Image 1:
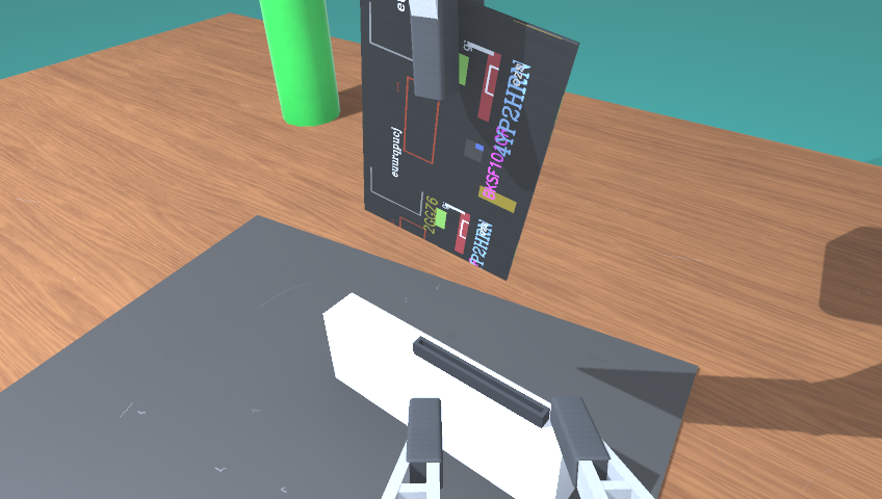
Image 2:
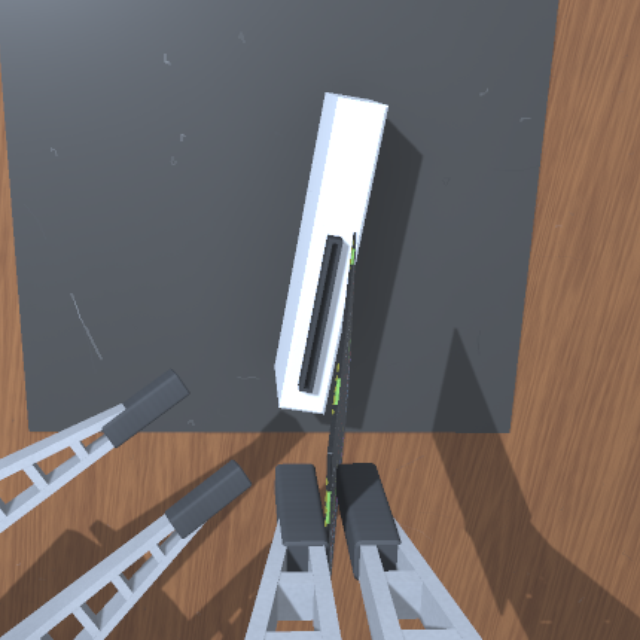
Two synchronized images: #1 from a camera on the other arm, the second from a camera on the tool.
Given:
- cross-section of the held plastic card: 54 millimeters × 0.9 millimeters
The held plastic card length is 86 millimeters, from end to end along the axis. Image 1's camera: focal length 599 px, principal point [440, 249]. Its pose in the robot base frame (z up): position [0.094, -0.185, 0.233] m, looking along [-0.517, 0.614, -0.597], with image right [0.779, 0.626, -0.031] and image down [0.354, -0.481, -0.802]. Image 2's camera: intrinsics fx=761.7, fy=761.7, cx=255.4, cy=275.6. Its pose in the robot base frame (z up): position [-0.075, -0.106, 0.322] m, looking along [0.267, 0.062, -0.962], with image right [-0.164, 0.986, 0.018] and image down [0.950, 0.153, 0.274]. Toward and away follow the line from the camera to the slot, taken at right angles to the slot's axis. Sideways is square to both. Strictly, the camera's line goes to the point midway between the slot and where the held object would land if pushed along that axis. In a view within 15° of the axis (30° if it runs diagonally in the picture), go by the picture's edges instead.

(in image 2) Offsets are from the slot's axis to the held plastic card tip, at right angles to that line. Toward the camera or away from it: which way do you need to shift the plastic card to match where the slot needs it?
Away

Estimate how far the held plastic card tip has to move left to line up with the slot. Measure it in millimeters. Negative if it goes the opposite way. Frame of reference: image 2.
+9.0

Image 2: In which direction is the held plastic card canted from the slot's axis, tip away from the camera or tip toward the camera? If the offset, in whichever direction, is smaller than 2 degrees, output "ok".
Toward

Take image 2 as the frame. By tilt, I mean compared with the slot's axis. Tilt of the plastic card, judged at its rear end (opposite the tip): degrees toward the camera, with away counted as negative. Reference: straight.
-9°

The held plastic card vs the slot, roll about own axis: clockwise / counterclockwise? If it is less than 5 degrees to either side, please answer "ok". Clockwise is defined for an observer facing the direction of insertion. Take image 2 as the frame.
Counterclockwise

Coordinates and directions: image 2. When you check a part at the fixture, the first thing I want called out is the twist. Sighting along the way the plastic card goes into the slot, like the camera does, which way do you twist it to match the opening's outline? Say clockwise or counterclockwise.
clockwise

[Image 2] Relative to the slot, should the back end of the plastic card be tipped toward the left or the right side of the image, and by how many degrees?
Toward the right side, 14 degrees

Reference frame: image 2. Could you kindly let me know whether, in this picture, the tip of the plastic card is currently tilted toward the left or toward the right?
The tip is tilted toward the right.
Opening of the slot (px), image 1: [477, 373]
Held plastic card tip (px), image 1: [433, 243]
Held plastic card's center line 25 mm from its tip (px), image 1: [440, 191]
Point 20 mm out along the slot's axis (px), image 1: [477, 334]
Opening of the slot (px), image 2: [320, 318]
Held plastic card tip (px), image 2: [350, 317]
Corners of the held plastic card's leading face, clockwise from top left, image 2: [353, 236], [356, 236], [348, 389], [345, 388]
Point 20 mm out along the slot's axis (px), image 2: [326, 337]
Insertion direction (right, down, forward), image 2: [-0.02, -0.27, 0.96]
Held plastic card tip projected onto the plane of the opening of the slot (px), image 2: [330, 269]
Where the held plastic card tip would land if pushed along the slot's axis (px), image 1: [438, 351]

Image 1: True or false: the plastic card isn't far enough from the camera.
False

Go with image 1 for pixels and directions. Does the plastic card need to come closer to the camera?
Yes.

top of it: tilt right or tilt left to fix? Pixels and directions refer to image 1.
left

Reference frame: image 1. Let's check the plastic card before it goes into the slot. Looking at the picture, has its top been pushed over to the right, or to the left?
Right
